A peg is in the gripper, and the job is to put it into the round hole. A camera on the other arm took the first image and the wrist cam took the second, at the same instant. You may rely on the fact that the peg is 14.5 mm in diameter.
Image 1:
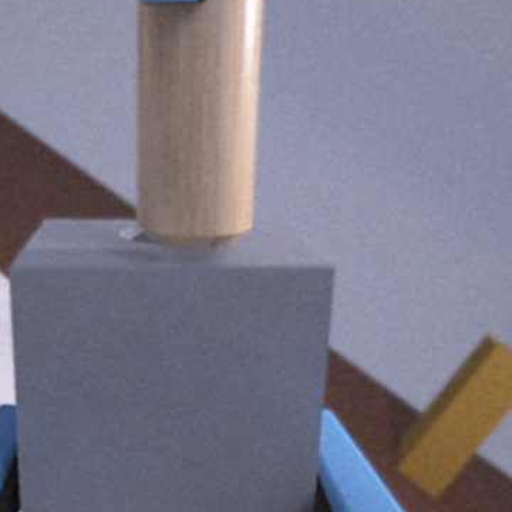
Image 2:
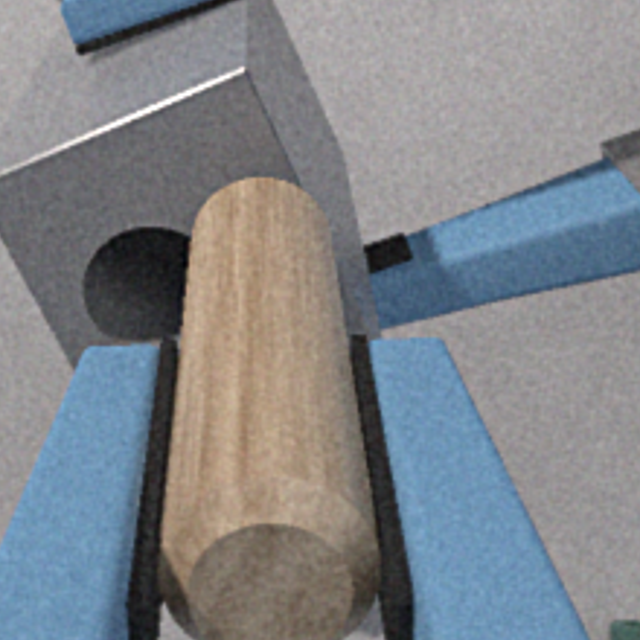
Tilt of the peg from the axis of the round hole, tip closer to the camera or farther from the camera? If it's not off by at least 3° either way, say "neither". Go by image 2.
neither
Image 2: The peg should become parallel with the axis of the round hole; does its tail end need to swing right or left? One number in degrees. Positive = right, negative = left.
0
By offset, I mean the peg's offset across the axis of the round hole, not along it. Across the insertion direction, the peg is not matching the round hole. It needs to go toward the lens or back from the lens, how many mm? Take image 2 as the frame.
Back from the lens, 8.3 mm.
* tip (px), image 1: [192, 240]
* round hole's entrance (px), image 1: [169, 233]
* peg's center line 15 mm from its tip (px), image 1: [196, 119]
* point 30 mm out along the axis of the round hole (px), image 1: [173, 20]
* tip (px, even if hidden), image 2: [261, 234]
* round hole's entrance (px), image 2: [152, 290]
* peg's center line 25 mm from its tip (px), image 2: [264, 355]
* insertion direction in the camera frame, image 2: [-0.01, -0.28, 0.96]
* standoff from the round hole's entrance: 1.9 mm
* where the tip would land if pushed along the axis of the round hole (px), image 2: [261, 226]
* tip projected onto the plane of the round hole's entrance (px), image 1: [192, 254]
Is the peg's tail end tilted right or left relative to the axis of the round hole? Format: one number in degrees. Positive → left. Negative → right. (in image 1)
0
